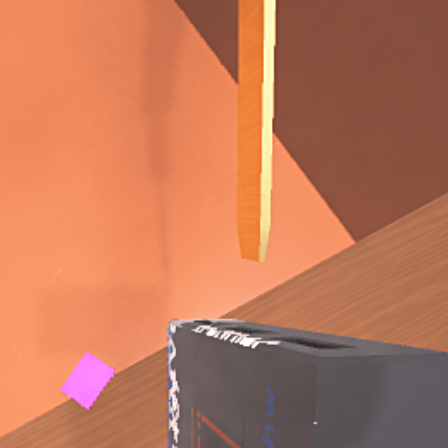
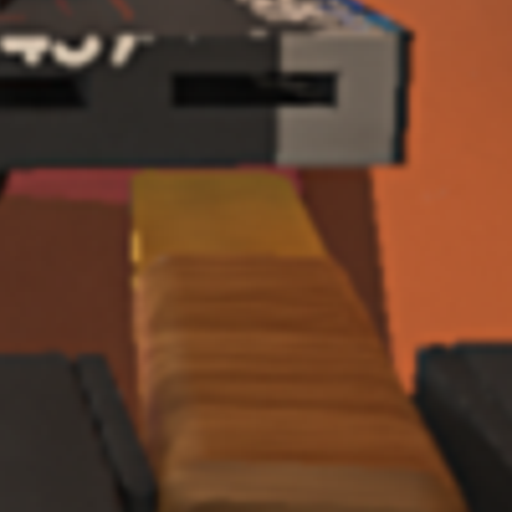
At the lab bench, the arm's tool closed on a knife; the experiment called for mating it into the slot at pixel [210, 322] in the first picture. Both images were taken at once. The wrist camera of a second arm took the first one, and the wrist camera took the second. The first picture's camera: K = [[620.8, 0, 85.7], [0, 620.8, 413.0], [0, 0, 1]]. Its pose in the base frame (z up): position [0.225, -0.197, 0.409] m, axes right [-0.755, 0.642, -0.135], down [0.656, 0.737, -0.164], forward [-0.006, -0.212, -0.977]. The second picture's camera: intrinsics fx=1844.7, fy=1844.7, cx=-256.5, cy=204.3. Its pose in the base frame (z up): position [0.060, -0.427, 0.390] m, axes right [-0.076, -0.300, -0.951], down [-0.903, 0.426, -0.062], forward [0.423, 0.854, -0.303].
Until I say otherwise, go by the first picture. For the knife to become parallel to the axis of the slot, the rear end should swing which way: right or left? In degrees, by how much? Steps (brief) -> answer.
Tip at (252, 259)
50 mm back along its center line: (255, 39)
If it were straight, that would be at (256, 47)
The difference has a component of 2.5 px left
At about 4.39 px/mm, that's 2.5 / 4.39 = 0.6 mm
Its rear end leans asin(0.6 / 50) = 1° that way, so its tip points right
=> right, 1 degree

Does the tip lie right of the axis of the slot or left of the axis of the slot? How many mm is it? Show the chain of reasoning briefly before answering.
Tip at (252, 259), slot at (210, 322)
Gap along the axis ≈ 16.2 mm
Pushed straight in, it lands at (250, 323)
Its miss has a component of 40.4 px right
Scale that way ≈ 3.81 px/mm
Offset = 40.4 / 3.81 = 10.6 mm
=> right, 10.6 mm

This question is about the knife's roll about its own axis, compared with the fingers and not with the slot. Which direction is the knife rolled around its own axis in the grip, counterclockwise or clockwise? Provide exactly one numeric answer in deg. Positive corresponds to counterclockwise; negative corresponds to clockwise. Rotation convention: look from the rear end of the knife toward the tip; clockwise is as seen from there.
0

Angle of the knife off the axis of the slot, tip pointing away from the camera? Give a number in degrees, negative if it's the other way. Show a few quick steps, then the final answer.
If it were straight, the knife would be seen about 92° from end-on
It's seen about 85° from end-on
Its rear end leans 92 - 85 = 7° closer to the camera, so its tip points farther from the camera
=> 7

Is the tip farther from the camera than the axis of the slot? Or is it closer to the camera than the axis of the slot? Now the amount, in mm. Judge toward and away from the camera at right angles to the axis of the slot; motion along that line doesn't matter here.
closer, 6.5 mm

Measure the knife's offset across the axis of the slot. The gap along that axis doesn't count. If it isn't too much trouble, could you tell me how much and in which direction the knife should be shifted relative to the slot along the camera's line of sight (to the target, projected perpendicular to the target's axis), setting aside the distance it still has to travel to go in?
6.5 mm away from the camera
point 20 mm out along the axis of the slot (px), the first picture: (210, 247)
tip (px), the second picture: (206, 175)
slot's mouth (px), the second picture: (253, 90)
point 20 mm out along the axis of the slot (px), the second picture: (281, 118)
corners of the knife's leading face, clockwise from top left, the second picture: (147, 170), (266, 171), (265, 180), (147, 178)
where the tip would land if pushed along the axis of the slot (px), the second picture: (187, 149)

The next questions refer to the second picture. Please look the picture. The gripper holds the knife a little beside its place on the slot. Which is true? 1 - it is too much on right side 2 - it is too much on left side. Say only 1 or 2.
2

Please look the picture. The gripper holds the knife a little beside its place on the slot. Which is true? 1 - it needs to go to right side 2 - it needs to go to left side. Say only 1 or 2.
1
